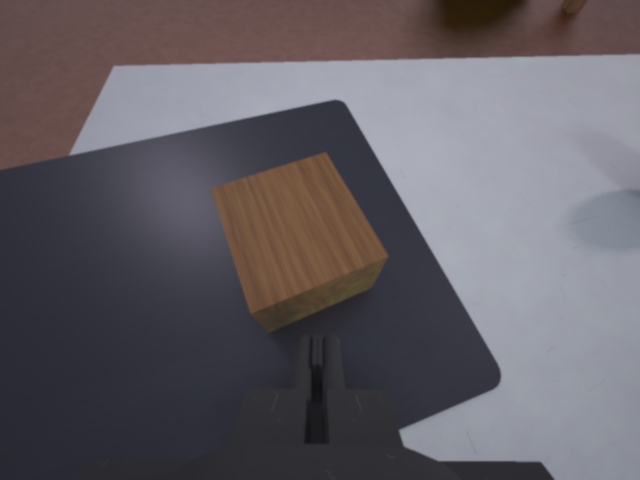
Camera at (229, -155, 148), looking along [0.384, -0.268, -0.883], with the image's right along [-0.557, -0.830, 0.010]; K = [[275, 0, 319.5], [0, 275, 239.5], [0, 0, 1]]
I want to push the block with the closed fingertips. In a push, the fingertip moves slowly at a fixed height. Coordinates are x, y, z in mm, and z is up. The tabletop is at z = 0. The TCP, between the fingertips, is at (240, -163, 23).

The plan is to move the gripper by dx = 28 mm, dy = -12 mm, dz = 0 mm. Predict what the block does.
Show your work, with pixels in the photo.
The push goes from (317, 349) to (306, 282).
In the photo, it goes mostly up.
The center of mass is at (297, 241).
The push's line passes through the center of mass.
Pushing up, through the center of mass, slides it with almost no turn.
Answer: It slides along with almost no turn.

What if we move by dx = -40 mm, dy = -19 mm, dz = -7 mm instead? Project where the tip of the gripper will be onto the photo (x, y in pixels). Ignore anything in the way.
(409, 410)

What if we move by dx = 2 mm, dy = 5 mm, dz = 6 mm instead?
(304, 351)

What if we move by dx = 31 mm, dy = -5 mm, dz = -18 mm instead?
(293, 296)

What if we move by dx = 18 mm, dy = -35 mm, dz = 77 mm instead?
(399, 158)

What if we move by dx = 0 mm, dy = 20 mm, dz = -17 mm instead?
(280, 380)
